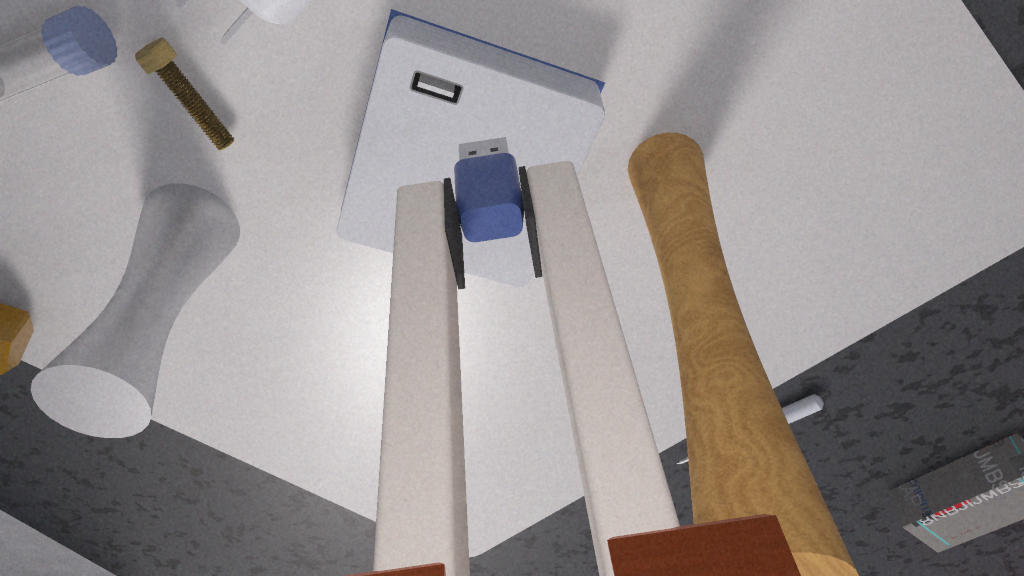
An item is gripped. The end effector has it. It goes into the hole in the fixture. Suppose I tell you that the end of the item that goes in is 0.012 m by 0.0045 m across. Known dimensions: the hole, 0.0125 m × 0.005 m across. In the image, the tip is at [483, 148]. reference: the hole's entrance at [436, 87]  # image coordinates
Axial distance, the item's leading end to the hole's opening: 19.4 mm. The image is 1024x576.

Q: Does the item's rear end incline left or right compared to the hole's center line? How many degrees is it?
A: right, 4°
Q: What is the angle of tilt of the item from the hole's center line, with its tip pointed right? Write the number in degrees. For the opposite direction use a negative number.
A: -4
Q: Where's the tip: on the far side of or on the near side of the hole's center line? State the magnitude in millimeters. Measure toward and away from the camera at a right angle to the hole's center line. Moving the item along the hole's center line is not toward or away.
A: far side, 6 mm
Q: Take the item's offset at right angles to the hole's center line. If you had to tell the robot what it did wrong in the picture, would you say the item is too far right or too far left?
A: I'd say it's too far right.
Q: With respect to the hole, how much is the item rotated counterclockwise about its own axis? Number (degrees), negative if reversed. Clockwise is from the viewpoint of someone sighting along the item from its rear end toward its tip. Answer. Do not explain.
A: 27
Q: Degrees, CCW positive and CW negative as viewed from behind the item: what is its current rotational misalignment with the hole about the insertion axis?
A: 27°
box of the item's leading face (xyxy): [458, 136, 508, 159]
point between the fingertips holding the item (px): [489, 201]
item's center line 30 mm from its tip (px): [491, 215]
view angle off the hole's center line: 23°
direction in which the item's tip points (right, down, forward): [-0.08, -0.63, 0.77]
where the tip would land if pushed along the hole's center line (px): [484, 114]
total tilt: 4°
